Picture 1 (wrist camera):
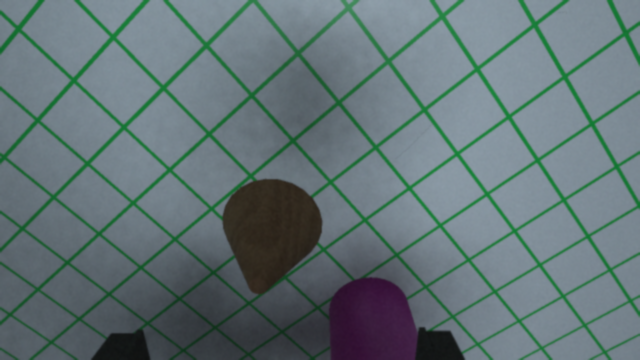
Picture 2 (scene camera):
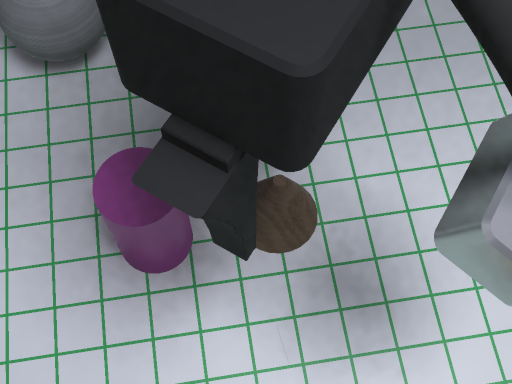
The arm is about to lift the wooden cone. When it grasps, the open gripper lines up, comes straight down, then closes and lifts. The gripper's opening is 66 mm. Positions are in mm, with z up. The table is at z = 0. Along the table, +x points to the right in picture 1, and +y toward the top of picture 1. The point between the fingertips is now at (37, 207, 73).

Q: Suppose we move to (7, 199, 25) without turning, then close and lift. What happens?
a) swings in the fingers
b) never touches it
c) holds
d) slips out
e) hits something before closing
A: c

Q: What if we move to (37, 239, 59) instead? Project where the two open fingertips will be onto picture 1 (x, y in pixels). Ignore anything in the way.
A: (149, 211) and (415, 208)

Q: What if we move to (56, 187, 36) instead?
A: (253, 310) and (438, 308)
